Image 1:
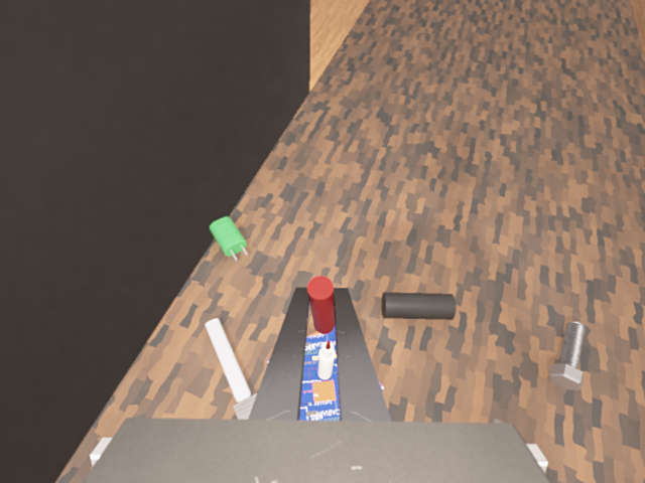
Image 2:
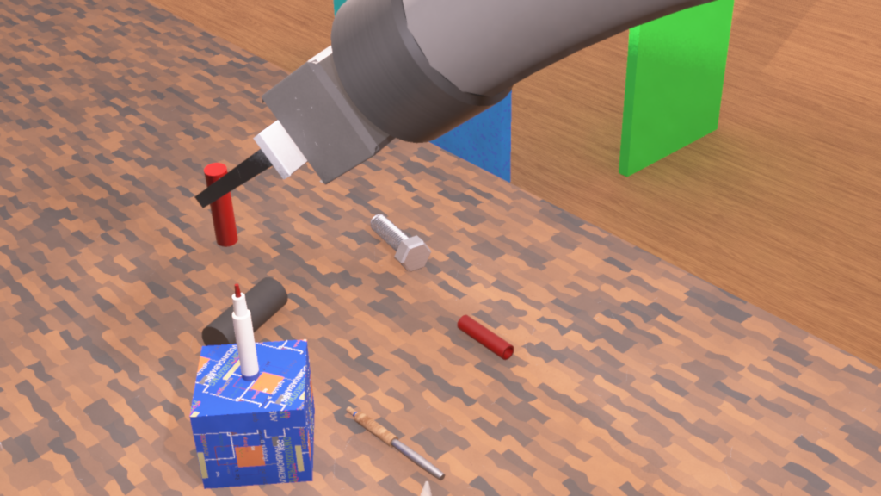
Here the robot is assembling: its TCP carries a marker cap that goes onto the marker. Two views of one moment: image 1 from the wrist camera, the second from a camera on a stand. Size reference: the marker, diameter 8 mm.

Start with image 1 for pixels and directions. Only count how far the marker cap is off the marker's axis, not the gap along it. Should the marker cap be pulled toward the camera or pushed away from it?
pushed
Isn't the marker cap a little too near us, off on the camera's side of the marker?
Yes
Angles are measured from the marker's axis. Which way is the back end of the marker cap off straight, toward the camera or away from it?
Toward the camera, by 3.7°.
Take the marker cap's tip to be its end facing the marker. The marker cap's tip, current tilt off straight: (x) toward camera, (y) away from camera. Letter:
y
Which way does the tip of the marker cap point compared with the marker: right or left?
Right
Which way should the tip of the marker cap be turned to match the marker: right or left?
Left
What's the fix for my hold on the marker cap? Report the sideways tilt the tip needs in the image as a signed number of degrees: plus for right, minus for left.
-3.9°
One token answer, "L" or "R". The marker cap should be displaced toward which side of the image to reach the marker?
R
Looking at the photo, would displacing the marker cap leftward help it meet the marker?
No
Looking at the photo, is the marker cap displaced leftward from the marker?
Yes
